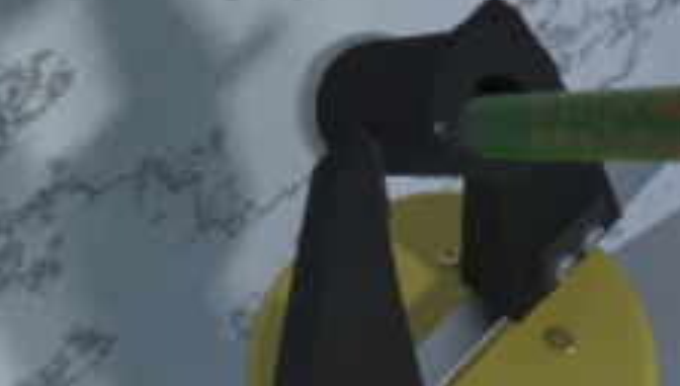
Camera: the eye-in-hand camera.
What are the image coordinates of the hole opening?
[499, 102]

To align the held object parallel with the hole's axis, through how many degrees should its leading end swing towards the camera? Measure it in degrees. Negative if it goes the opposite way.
7.6

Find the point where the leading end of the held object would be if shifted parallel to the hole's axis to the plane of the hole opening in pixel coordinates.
[420, 128]

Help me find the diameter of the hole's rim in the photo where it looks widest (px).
60

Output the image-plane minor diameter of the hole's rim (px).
52

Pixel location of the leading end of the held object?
[437, 127]

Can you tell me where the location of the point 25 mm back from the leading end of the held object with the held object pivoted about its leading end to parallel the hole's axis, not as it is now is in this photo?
[538, 124]

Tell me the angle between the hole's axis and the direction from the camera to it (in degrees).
30.8

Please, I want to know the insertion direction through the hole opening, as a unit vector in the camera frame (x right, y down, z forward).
[-0.36, 0.02, 0.93]

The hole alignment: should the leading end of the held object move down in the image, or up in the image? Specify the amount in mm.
3 mm up

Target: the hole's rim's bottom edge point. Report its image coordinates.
[500, 132]

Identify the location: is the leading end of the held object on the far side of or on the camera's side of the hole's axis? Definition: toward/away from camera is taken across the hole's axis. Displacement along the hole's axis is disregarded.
camera's side

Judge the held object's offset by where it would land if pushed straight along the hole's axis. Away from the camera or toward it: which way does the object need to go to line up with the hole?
away

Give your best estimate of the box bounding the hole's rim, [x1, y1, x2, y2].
[473, 72, 525, 132]

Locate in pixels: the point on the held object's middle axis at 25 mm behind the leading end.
[513, 126]
